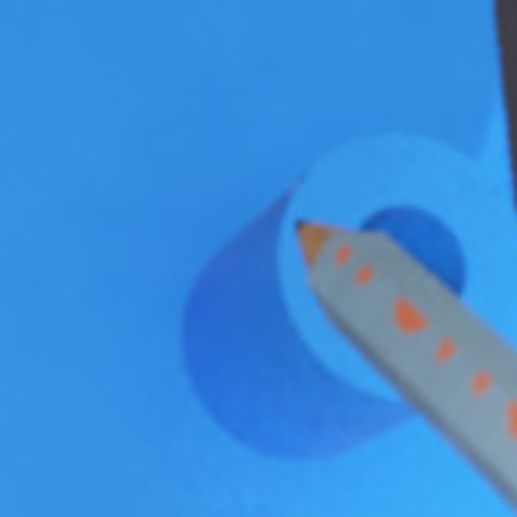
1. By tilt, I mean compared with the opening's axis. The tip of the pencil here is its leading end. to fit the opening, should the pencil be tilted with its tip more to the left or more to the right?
right
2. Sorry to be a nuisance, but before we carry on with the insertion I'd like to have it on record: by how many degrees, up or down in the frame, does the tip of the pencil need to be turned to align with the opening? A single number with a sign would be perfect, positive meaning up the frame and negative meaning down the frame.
-29°
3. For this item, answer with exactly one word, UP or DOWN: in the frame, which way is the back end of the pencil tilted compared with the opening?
DOWN
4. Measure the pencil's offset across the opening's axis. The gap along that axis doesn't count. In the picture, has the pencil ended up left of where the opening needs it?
Yes
